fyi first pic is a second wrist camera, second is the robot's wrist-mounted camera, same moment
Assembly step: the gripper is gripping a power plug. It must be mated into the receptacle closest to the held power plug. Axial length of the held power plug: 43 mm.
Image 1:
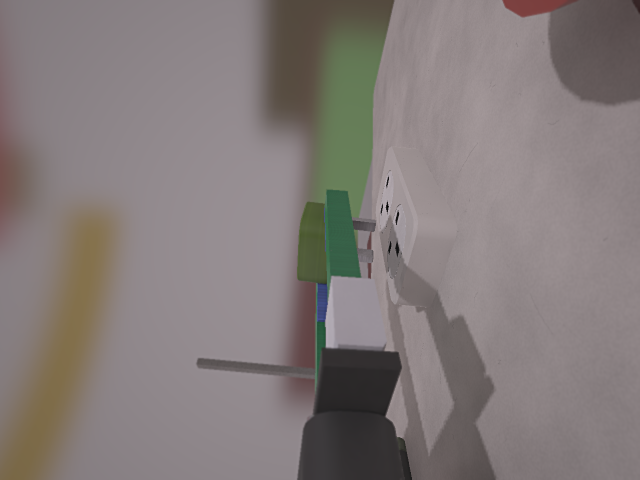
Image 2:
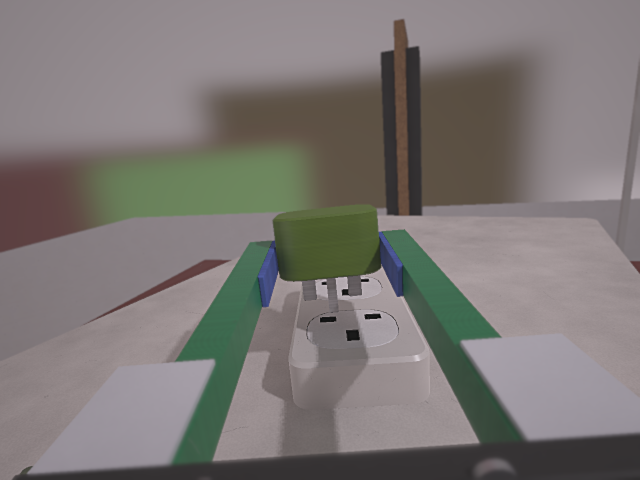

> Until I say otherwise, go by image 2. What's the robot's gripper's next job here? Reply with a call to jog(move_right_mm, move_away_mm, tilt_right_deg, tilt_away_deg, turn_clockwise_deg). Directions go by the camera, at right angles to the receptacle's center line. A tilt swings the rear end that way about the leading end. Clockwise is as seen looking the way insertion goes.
jog(7.6, -0.7, 1, -4, 1)
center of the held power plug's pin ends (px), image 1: (372, 249)
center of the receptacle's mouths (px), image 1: (395, 241)
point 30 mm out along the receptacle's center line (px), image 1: (344, 236)
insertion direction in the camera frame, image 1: [1.00, 0.10, 0.01]
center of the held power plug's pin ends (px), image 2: (333, 303)
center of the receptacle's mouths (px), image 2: (351, 327)
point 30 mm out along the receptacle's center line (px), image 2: (347, 266)
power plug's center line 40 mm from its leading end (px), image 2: (324, 218)
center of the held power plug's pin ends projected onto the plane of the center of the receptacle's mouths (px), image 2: (335, 327)
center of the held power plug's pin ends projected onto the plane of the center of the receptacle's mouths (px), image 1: (392, 251)
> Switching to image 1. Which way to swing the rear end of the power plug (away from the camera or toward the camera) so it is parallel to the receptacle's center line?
toward
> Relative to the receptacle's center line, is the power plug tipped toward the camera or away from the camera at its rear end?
away
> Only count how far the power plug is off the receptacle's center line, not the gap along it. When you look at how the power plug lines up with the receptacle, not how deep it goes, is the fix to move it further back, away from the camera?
No
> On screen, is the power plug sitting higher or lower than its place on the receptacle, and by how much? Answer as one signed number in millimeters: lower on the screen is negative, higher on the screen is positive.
-5.9 mm
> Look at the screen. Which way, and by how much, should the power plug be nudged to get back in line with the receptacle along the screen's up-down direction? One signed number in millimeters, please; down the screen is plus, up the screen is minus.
-5.9 mm
